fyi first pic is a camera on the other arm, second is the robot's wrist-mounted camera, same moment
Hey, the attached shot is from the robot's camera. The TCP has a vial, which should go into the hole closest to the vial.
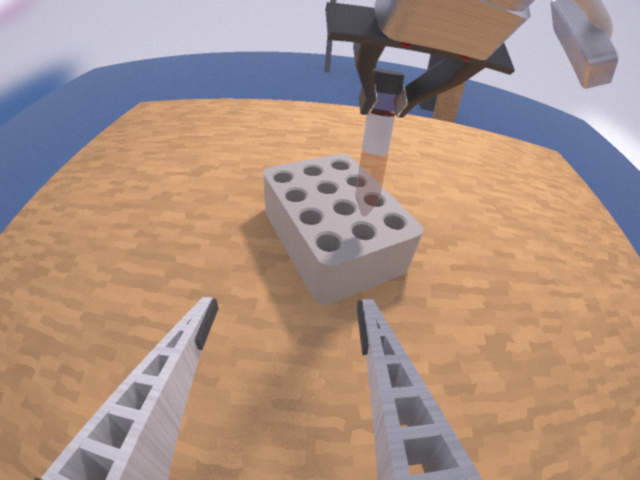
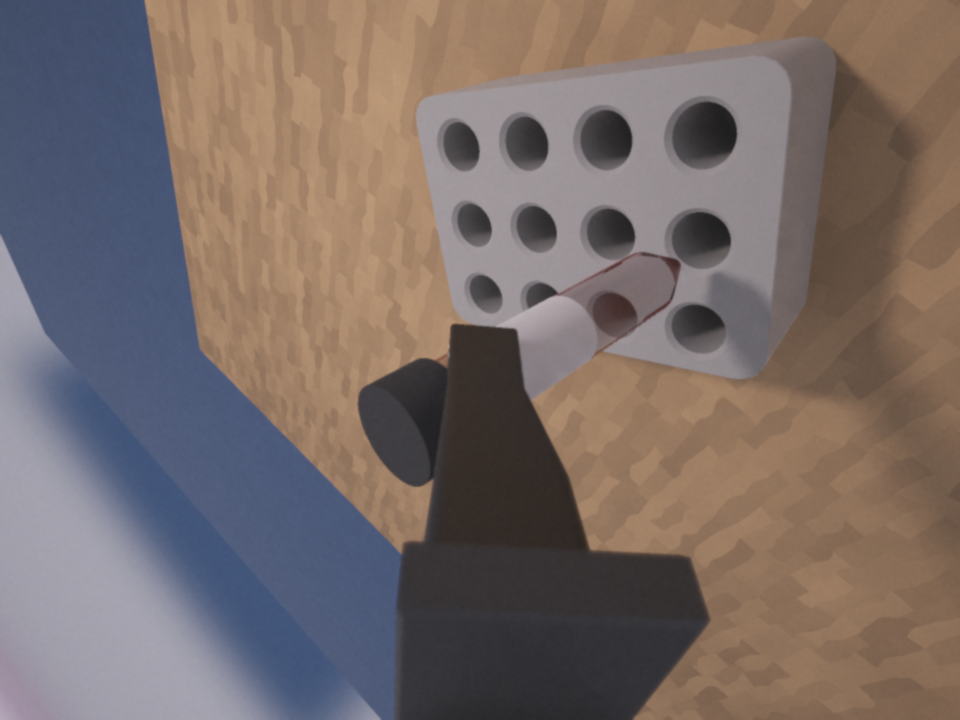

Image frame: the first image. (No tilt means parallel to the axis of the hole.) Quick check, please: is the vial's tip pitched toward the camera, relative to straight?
Yes

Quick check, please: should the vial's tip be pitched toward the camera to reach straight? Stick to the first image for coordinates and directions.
No

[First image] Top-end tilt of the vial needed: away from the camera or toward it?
The top end needs tilting 6° toward the camera.

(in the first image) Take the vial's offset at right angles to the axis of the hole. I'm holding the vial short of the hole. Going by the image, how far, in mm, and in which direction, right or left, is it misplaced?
2.6 mm, left

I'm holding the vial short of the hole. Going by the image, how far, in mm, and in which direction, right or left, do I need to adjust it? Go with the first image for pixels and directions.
2.6 mm, right

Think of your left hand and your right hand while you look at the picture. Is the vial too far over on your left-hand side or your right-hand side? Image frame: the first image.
It's too far over on the left-hand side.

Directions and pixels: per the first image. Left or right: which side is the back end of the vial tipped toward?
Left
